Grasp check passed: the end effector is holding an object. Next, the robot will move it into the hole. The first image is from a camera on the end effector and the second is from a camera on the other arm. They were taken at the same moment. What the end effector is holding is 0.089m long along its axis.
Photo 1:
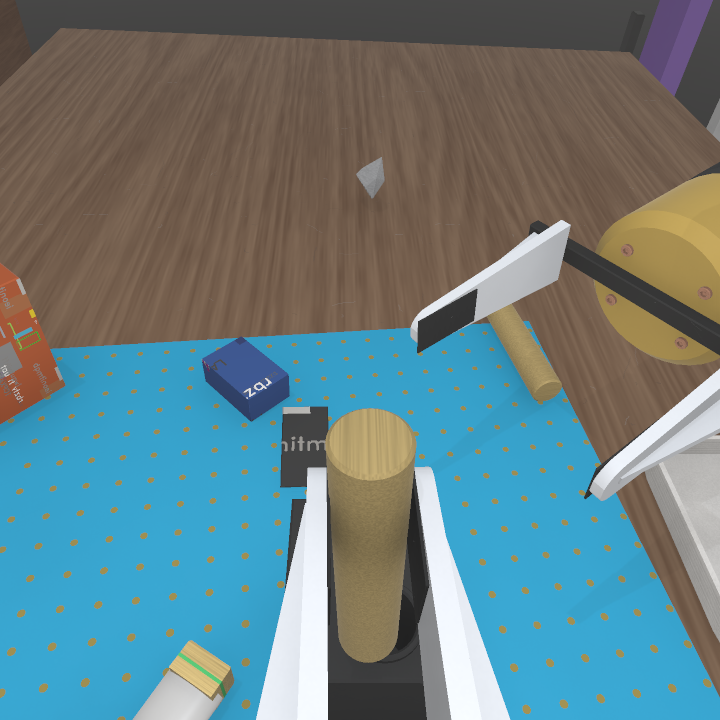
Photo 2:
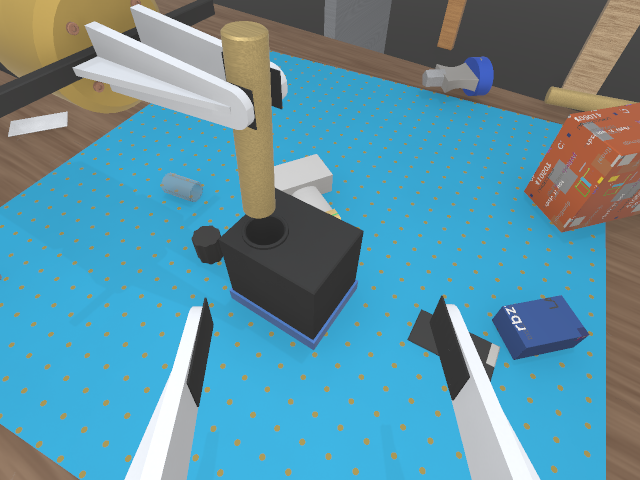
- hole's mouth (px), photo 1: x=383, y=617
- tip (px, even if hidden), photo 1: x=367, y=632
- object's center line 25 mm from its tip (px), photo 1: x=368, y=593
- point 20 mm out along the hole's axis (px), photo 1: x=388, y=588
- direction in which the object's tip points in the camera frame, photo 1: [0.00, 0.72, 0.69]
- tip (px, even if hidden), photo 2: x=259, y=208
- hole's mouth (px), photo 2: x=265, y=229
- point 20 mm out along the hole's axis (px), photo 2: x=261, y=202
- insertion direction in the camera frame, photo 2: [-0.02, 0.64, 0.77]
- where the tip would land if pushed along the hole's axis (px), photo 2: x=260, y=217
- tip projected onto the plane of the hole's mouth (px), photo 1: x=366, y=642

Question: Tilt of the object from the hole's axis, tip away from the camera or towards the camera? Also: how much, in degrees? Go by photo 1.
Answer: 0.0°

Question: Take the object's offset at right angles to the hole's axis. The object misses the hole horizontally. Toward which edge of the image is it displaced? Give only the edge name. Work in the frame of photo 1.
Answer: left

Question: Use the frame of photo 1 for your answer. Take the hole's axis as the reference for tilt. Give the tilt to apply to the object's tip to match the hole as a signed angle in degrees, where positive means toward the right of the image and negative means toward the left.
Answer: -2.9°

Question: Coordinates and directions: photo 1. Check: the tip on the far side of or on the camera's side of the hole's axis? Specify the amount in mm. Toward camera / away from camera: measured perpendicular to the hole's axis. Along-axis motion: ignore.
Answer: 8.2 mm to the camera's side

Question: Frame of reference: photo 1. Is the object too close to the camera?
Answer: Yes.
